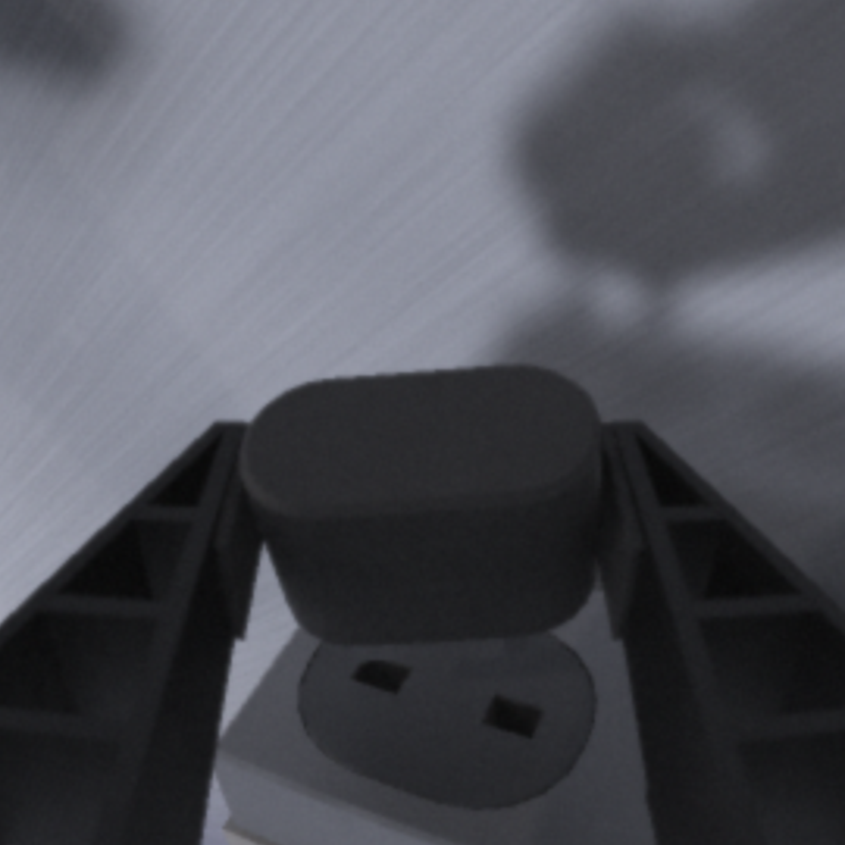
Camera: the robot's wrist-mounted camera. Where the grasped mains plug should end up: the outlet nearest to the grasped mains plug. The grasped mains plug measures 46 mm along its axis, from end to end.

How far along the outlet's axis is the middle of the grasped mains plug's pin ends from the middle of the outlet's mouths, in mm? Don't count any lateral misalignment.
9.9 mm
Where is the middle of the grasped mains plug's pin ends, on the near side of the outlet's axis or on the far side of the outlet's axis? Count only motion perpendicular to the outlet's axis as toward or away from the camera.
far side
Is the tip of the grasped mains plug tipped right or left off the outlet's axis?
right
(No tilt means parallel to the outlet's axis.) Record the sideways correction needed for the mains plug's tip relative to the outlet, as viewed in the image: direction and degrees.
Left, 4°
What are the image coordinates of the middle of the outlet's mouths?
[446, 695]
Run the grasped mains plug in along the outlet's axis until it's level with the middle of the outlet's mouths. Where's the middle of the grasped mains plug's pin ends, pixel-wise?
[451, 685]
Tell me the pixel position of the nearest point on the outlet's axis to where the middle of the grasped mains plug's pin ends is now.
[445, 656]
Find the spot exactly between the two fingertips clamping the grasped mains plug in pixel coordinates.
[428, 470]
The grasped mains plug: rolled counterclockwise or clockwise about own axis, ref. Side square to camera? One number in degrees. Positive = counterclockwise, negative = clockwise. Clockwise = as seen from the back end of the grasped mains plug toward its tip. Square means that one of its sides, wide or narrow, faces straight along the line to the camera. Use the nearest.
-6
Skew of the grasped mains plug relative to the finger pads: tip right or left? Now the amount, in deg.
6° right
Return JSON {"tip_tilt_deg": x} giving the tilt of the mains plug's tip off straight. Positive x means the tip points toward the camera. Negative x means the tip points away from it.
{"tip_tilt_deg": -7}
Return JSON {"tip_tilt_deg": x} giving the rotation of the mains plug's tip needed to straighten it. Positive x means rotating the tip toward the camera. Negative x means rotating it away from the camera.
{"tip_tilt_deg": 7}
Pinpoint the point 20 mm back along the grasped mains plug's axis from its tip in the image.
[438, 569]
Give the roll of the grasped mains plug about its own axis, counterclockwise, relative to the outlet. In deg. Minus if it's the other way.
24
